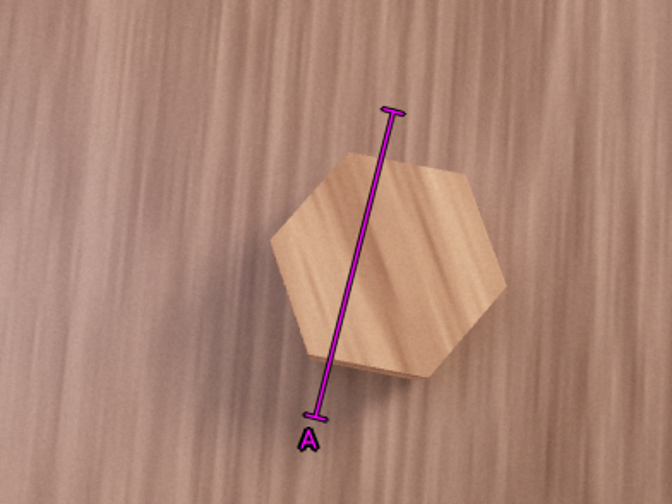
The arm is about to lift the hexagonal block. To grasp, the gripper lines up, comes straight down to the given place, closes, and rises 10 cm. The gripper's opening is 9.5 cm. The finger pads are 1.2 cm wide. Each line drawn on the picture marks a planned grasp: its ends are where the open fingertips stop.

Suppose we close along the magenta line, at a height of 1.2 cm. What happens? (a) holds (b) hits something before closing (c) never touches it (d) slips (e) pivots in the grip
a
